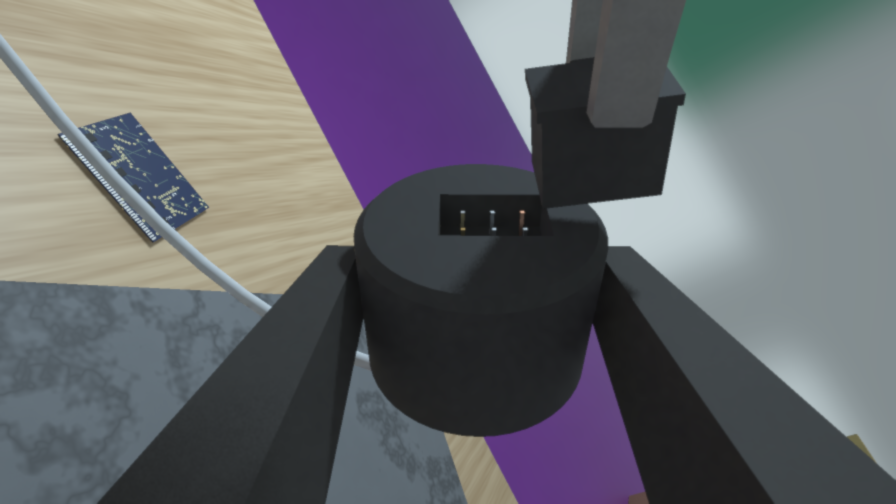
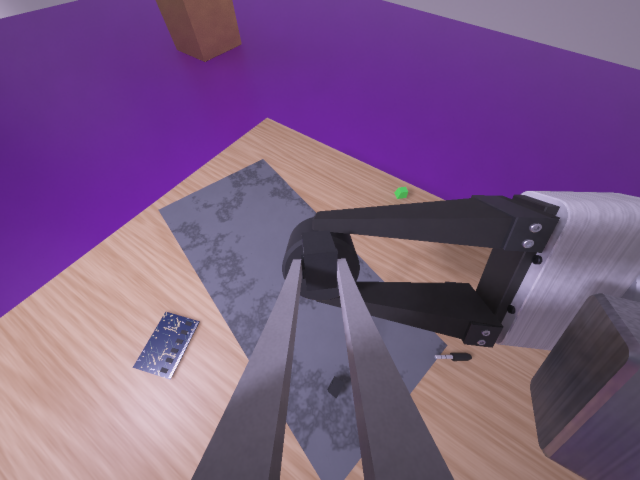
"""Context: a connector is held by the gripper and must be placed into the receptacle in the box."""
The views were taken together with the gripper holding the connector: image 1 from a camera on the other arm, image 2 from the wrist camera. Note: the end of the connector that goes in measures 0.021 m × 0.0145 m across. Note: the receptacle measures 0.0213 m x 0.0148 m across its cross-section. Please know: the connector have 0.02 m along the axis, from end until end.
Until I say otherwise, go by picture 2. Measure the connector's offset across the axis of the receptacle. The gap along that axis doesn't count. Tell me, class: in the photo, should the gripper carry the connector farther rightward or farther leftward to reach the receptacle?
It should carry it farther rightward.

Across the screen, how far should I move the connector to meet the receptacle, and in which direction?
1 mm to the right

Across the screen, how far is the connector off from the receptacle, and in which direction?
1 mm to the left

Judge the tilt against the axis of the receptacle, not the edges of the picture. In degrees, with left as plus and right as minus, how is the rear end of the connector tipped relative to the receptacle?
-7°

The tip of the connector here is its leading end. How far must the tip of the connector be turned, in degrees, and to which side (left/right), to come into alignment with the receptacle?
7 degrees, right

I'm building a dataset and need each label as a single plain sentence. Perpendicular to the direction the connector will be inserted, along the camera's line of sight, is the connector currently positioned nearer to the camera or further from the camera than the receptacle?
It is positioned nearer to the camera.

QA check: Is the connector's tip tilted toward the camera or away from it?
The tip is tilted 7° toward the camera.

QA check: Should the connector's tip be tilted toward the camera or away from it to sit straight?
The tip should be tilted 7° away from the camera.
